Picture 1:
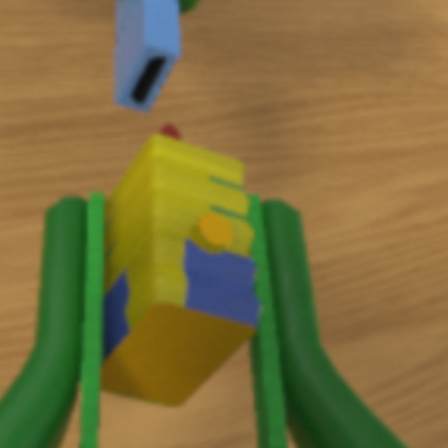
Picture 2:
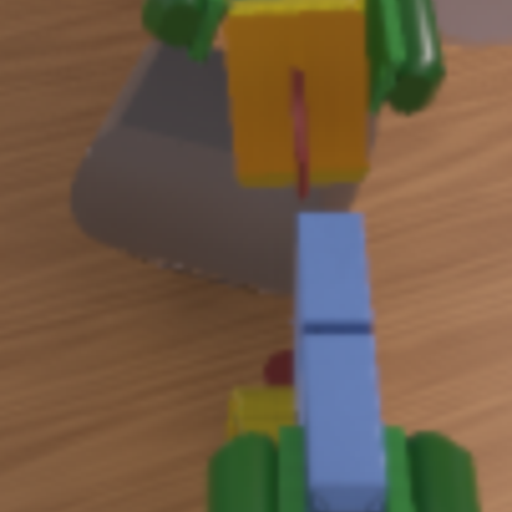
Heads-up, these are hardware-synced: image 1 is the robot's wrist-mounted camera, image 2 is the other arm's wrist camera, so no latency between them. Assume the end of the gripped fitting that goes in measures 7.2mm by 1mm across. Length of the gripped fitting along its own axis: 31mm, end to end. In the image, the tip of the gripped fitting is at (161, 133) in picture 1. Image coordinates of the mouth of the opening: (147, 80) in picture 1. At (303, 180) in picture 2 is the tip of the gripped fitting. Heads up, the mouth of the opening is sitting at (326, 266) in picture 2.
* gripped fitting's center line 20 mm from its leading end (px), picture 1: (165, 271)
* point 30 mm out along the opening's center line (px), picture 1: (151, 275)
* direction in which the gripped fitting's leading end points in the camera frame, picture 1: [0.01, -0.62, 0.78]
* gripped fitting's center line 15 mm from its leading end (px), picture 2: (297, 71)
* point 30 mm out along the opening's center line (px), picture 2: (310, 38)
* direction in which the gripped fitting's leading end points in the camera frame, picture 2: [0.00, 0.64, -0.77]
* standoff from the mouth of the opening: 9 mm
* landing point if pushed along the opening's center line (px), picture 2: (307, 261)
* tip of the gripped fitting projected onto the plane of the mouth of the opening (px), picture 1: (159, 80)
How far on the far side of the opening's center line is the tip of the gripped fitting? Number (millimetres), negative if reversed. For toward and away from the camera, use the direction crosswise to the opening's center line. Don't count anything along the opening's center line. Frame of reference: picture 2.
-1
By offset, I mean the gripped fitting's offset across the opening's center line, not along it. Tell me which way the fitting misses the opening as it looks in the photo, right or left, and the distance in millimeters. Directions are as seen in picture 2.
Left, 1 millimeter
